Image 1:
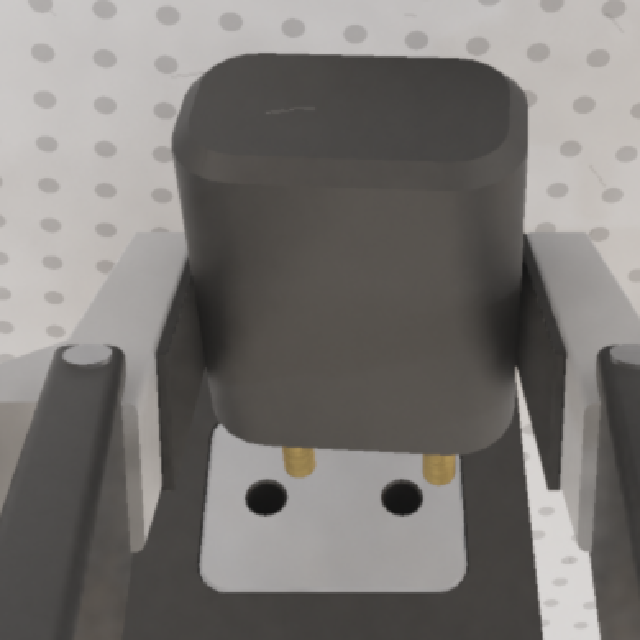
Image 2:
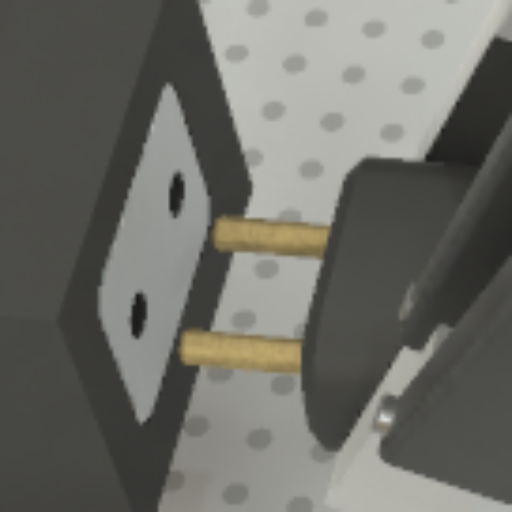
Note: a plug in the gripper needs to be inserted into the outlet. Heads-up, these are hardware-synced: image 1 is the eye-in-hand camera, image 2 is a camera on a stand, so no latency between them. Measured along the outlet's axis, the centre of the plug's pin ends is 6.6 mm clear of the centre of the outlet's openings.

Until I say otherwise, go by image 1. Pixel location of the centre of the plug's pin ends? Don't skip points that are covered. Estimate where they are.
(369, 471)

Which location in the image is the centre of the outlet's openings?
(334, 497)

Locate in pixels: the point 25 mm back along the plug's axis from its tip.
(362, 345)

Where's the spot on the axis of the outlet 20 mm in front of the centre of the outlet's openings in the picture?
(332, 409)

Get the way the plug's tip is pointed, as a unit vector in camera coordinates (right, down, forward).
[0.04, 0.77, 0.64]

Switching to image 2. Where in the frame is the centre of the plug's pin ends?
(199, 288)

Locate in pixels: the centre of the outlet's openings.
(157, 253)

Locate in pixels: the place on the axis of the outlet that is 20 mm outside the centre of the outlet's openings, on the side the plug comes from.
(314, 267)

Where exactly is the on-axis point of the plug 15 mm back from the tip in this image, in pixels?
(320, 299)

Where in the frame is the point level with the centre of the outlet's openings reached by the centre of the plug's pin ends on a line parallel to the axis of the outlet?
(147, 284)

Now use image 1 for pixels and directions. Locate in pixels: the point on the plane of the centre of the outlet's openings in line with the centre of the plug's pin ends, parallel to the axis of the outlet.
(369, 498)

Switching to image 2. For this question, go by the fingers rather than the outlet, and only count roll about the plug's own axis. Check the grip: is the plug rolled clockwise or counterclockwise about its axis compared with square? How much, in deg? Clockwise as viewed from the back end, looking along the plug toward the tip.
clockwise, 5 degrees

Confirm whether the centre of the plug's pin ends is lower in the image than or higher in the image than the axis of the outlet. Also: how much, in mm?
lower, 3.9 mm

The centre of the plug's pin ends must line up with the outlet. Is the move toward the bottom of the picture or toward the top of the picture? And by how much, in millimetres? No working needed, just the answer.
up, 3.9 mm

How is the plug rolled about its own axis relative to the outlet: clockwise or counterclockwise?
clockwise

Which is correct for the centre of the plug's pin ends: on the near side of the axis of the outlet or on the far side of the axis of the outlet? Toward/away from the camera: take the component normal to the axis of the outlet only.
near side

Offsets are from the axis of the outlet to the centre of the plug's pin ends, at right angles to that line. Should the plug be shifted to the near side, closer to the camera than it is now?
No

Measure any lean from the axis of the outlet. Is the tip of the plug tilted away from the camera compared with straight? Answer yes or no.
no

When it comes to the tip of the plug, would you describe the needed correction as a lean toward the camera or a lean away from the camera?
Away

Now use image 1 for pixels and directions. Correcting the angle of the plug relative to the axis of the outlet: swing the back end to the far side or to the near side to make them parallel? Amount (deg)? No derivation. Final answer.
near side, 3 degrees

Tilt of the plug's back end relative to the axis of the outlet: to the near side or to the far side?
far side

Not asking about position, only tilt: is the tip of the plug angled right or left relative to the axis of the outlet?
right

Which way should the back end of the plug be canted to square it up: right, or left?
It should be canted right.
